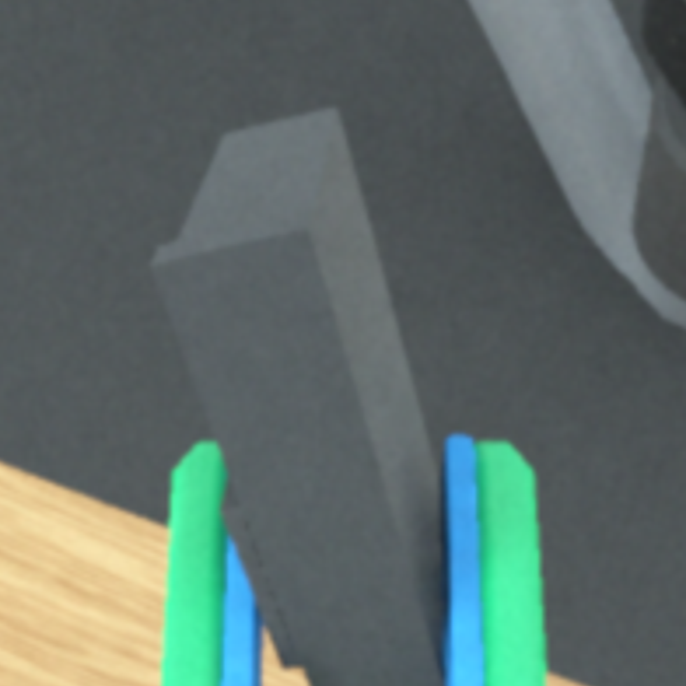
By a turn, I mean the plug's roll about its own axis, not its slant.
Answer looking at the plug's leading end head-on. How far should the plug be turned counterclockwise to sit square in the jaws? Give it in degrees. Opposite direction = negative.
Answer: 15
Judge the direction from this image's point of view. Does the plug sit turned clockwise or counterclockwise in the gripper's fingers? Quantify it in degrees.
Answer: counterclockwise, 15°
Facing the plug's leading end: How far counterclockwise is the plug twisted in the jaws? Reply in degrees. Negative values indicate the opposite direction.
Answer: -15
